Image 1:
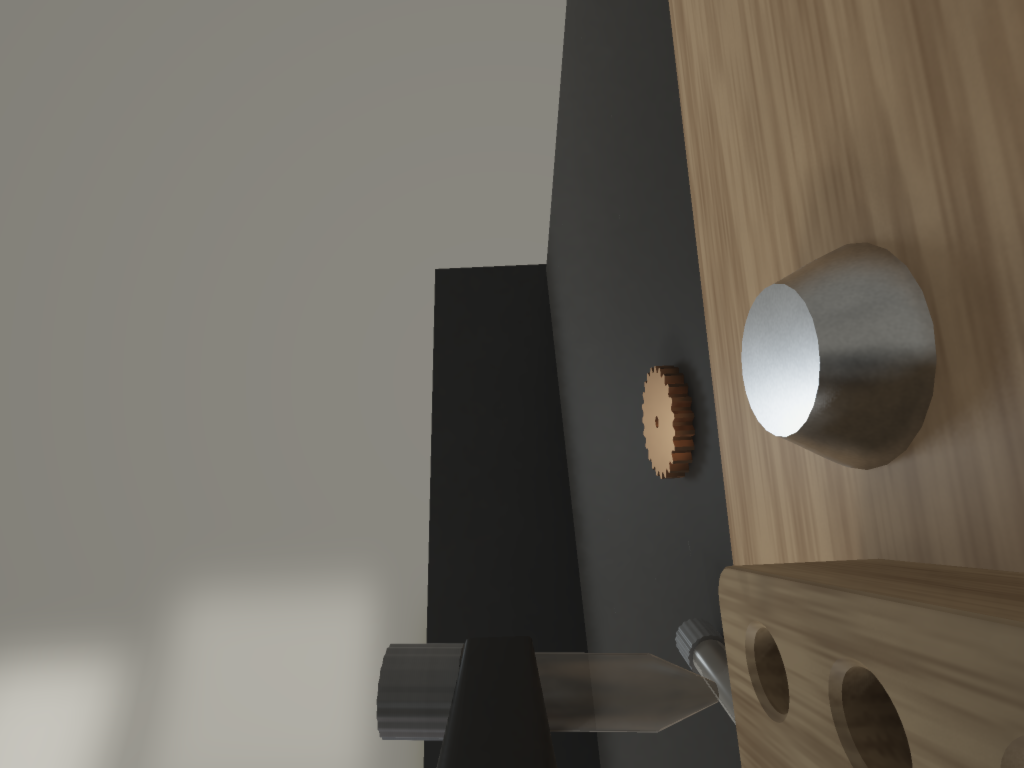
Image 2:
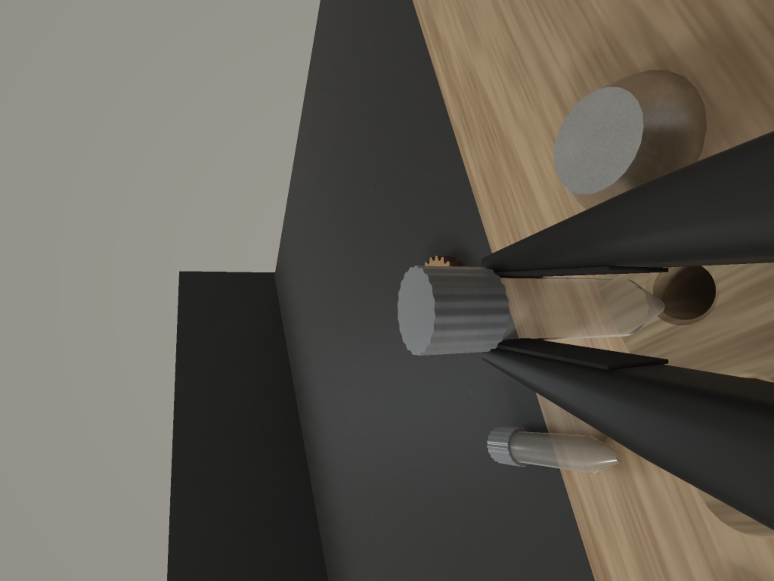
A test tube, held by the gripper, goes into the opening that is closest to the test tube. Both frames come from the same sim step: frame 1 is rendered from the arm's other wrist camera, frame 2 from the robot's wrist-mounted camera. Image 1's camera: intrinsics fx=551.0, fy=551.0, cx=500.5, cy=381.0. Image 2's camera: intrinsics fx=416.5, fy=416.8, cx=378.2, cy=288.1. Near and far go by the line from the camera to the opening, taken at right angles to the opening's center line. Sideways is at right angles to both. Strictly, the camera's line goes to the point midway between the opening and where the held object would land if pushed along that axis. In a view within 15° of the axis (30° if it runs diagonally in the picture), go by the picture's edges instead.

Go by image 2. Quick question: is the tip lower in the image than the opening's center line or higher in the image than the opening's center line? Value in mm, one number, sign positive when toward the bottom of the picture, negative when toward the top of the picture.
+3
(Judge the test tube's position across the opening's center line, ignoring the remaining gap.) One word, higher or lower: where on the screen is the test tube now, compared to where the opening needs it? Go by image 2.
lower
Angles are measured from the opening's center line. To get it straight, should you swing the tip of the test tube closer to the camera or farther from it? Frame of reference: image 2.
farther
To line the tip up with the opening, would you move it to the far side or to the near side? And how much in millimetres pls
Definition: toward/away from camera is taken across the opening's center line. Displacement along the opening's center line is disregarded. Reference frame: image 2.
1 mm to the far side
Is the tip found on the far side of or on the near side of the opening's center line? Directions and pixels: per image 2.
Near side
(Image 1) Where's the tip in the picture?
x=716, y=691
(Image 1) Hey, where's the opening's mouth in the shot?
x=765, y=669
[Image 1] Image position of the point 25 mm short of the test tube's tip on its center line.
x=576, y=690
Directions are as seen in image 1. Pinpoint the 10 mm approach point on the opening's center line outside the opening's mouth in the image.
x=710, y=672
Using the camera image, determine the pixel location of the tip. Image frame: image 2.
x=657, y=306
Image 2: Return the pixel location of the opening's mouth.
x=679, y=290
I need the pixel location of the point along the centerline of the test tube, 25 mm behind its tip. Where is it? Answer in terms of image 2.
x=570, y=307
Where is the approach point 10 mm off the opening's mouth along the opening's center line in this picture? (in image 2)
x=651, y=290
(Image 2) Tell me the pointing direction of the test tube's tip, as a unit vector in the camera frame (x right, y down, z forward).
[0.94, 0.00, 0.34]
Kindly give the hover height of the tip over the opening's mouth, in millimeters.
9
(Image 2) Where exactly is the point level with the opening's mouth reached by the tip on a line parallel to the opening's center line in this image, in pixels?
x=683, y=305
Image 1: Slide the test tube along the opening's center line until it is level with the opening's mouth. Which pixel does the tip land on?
x=766, y=689
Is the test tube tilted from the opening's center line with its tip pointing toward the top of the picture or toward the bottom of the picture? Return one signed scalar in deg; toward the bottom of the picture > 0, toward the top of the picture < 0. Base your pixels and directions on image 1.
+3
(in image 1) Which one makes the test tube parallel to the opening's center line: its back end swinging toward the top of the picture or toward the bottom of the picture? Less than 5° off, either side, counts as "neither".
neither
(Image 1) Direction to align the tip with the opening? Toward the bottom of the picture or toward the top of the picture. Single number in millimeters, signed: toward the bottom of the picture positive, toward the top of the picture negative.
-3
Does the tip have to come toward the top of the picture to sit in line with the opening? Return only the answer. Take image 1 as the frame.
Yes
